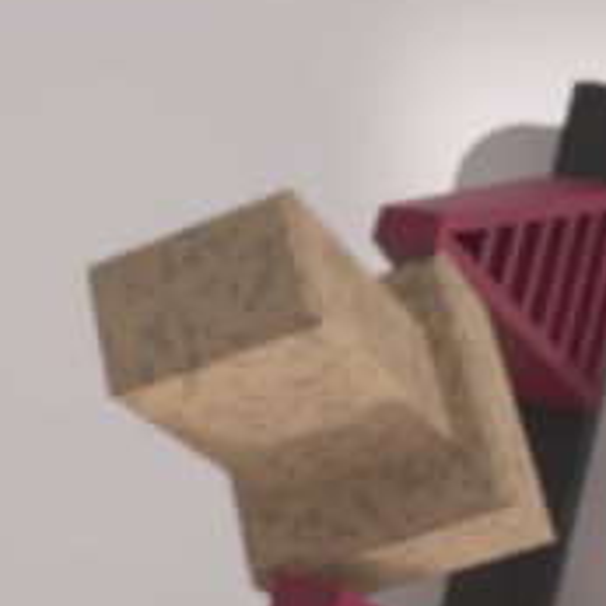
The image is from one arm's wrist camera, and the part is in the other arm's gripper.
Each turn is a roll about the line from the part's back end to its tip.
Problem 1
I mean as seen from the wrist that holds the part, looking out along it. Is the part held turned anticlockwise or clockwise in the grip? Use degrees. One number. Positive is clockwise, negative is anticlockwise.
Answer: 30

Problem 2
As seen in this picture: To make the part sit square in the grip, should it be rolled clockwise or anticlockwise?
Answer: clockwise

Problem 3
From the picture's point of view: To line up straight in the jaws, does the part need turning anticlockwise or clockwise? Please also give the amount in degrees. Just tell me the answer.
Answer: clockwise, 30°

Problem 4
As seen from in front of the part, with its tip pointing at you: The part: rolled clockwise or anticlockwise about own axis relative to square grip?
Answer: anticlockwise
